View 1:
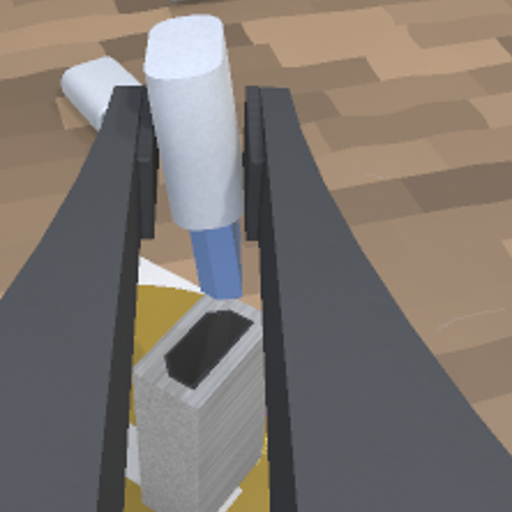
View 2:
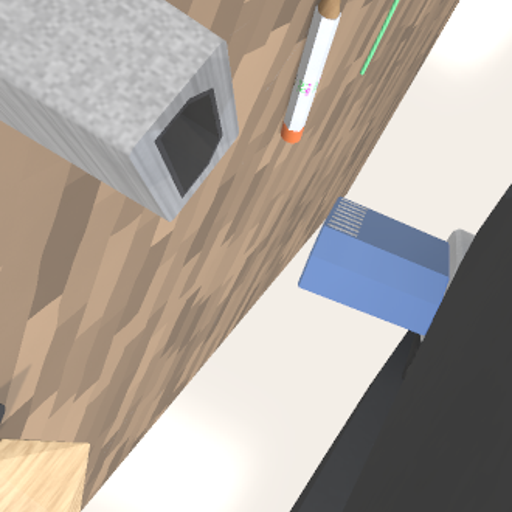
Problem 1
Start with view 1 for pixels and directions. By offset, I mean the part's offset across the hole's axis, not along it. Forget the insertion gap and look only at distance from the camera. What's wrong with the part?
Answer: Too far from the camera.
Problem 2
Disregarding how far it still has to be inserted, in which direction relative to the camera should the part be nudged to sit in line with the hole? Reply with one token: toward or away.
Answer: toward
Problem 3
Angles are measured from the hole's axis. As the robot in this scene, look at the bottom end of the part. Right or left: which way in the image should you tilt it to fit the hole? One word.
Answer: left
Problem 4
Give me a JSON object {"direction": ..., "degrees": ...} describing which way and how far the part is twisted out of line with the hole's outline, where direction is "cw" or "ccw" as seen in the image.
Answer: {"direction": "ccw", "degrees": 35}
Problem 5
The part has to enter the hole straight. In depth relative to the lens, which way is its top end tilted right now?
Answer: Away from the lens
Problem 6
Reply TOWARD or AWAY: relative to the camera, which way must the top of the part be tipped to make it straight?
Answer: TOWARD
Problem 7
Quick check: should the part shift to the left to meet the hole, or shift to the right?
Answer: It should shift to the left.
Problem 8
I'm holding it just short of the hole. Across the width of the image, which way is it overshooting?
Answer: To the right.
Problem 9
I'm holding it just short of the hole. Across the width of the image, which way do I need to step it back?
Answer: To the left.
